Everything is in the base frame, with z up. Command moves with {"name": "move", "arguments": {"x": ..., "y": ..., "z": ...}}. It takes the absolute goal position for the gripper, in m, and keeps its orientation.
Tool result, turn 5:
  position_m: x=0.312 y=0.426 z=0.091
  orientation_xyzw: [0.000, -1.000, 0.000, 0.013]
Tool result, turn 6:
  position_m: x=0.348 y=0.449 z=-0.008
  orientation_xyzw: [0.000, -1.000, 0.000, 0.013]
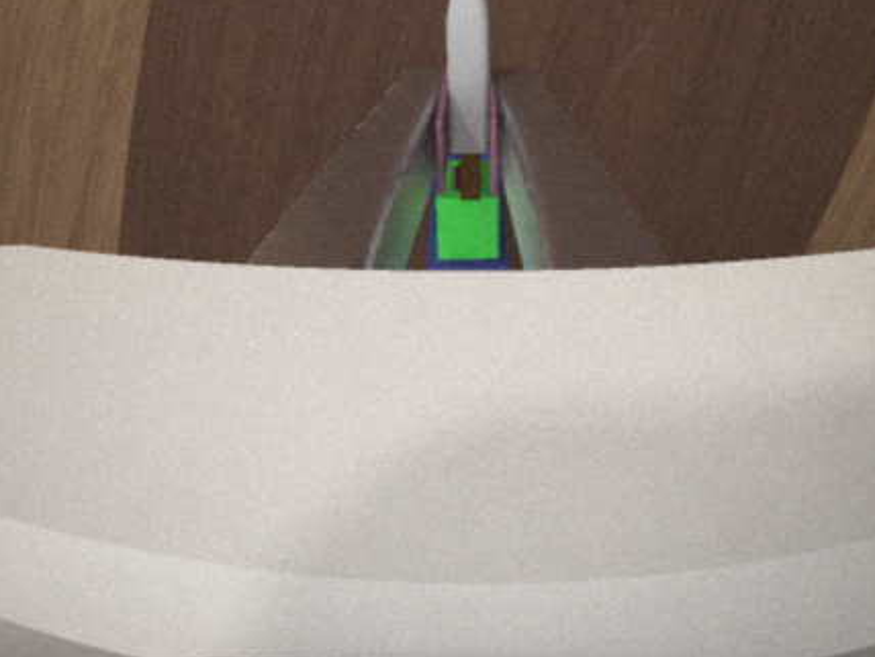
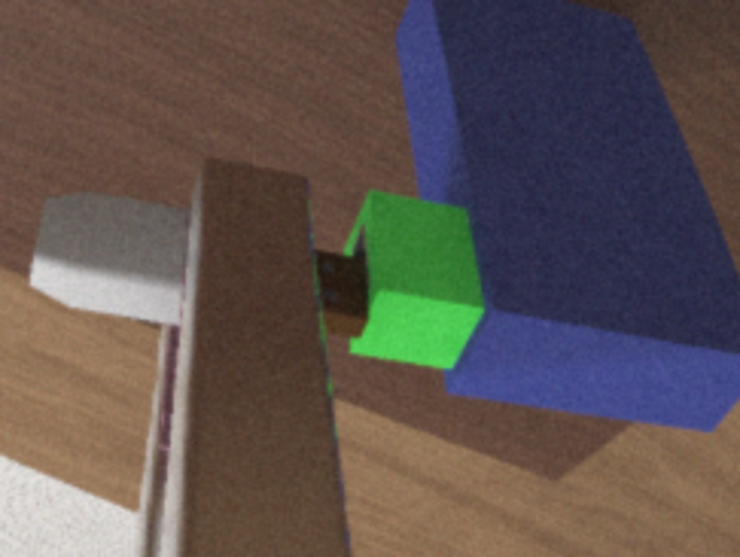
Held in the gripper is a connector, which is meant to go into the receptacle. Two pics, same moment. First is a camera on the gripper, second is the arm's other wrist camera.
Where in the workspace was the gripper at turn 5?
x=0.312 y=0.426 z=0.091
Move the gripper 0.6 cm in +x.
{"name": "move", "arguments": {"x": 0.354, "y": 0.449, "z": -0.008}}
